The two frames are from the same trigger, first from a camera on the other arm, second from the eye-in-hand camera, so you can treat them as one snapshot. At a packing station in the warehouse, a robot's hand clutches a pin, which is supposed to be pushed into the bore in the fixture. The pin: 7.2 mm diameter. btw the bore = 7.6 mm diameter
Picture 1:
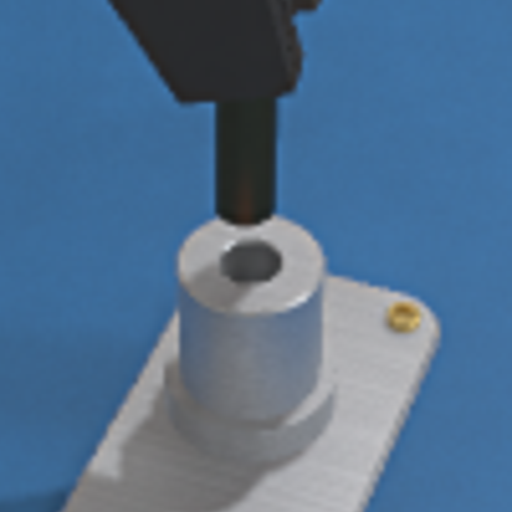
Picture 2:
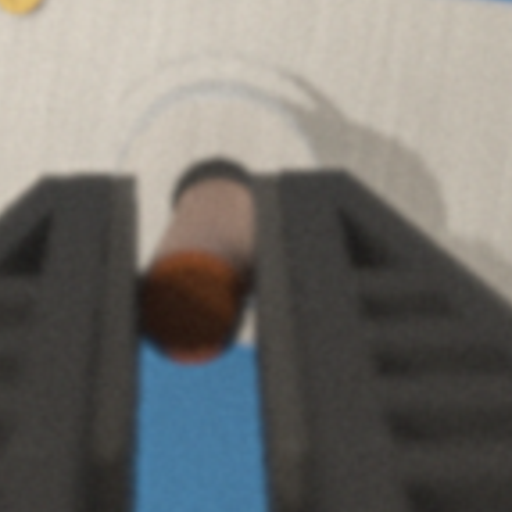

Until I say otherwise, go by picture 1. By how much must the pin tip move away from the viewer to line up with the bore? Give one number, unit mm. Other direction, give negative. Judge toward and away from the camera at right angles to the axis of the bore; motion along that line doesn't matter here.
-0.1
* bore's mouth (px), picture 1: (250, 261)
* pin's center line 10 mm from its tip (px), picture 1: (245, 145)
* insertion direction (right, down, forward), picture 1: [0.02, 0.66, 0.75]
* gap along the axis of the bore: 7.6 mm
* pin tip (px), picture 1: (244, 213)
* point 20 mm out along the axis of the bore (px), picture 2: (219, 238)
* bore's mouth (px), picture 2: (217, 204)
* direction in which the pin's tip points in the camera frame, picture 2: [0.06, 0.01, 1.00]
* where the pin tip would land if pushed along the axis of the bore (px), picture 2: (217, 212)
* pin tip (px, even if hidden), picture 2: (218, 224)
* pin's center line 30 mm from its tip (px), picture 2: (197, 284)

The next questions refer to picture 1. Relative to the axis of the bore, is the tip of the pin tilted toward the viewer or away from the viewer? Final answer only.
toward
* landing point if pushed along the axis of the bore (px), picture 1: (245, 260)
